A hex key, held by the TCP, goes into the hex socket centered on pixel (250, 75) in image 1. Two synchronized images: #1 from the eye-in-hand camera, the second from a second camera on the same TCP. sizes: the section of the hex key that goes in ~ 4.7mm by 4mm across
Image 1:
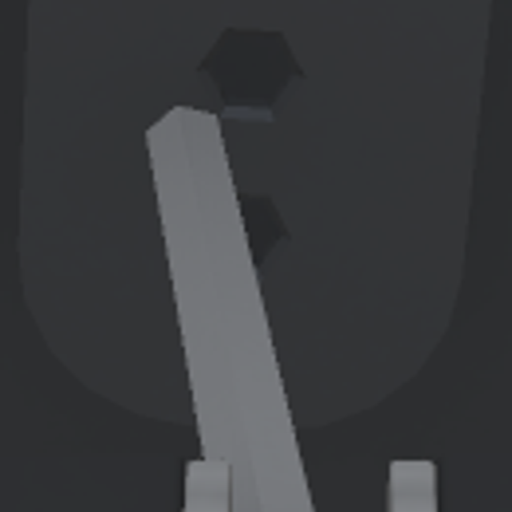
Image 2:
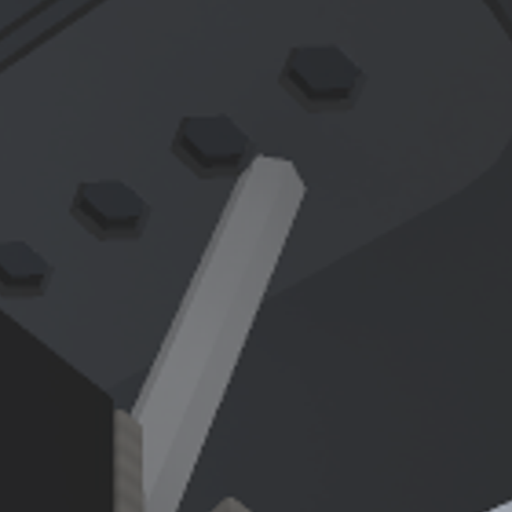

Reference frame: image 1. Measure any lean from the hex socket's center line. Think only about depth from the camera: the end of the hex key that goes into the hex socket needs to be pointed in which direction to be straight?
Away from the camera

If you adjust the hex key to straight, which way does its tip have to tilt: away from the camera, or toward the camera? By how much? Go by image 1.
Away from the camera, 2 degrees

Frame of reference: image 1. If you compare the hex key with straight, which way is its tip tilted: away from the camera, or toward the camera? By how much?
Toward the camera, 2 degrees

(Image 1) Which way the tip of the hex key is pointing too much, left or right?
It points too much to the left.

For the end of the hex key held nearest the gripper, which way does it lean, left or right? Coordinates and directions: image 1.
right

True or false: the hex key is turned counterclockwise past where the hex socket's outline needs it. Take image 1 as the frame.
False

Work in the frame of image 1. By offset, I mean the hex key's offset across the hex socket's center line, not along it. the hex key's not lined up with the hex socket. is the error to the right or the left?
to the left

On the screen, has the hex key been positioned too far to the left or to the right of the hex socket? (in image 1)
It has been positioned too far to the left.

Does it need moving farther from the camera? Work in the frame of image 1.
No.

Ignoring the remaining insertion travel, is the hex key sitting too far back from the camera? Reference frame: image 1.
Yes.
